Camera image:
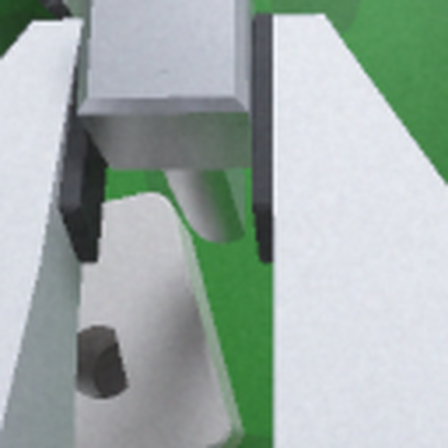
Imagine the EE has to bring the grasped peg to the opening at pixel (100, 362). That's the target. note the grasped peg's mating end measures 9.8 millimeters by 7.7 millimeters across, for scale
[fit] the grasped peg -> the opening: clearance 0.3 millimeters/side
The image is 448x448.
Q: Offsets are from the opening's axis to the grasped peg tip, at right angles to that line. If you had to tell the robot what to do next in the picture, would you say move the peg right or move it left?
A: I'd say move it left.
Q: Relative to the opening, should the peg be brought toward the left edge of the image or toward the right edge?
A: It should be brought toward the left edge.
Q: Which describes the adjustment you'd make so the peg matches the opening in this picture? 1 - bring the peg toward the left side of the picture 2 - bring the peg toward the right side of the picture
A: 1
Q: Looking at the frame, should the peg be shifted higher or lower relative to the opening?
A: Lower
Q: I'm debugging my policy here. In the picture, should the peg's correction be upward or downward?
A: Downward
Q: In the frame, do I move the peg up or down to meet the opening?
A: down
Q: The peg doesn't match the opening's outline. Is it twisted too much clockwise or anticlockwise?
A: clockwise
